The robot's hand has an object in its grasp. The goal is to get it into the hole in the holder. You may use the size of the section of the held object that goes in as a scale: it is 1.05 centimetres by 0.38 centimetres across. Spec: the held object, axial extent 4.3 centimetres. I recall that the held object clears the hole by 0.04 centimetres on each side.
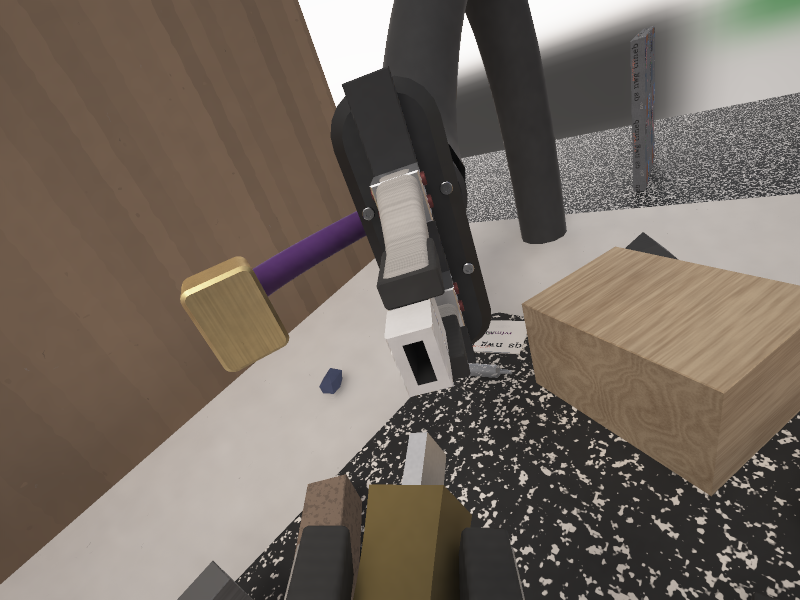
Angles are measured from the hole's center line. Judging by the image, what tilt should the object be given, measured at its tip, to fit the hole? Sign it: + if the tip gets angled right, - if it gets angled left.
-9°

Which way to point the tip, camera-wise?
Away from the camera.

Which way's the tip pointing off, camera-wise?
Toward the camera.

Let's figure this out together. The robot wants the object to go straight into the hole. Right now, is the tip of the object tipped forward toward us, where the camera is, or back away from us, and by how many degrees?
Forward toward us, 19 degrees.

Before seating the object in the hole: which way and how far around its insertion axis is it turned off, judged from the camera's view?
counterclockwise 5°

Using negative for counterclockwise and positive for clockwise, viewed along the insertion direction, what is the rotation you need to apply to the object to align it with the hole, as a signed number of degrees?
+5°

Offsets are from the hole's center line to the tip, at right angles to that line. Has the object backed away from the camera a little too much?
Yes

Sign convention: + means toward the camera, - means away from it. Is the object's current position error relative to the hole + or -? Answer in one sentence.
The error is -.

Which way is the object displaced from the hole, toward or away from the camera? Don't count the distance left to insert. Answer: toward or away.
away

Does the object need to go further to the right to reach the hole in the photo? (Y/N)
N
